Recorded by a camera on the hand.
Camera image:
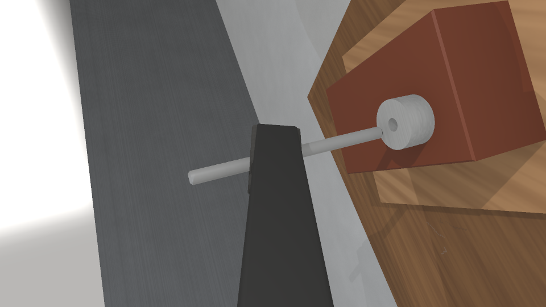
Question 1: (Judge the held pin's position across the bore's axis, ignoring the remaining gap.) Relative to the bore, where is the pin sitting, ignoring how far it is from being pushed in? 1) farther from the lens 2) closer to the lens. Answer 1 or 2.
1
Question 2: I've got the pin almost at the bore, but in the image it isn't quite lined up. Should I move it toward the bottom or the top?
top
